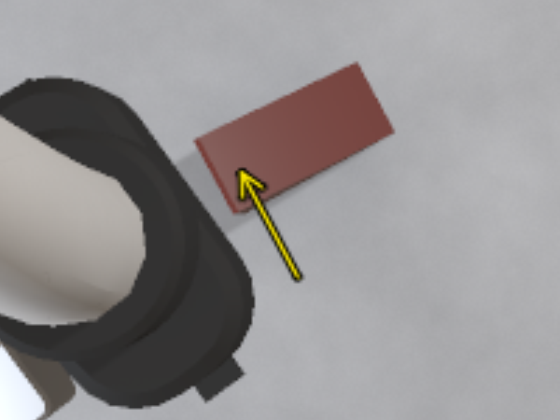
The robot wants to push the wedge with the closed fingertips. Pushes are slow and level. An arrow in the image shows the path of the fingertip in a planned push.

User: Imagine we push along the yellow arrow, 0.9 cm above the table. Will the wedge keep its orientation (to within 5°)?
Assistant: No
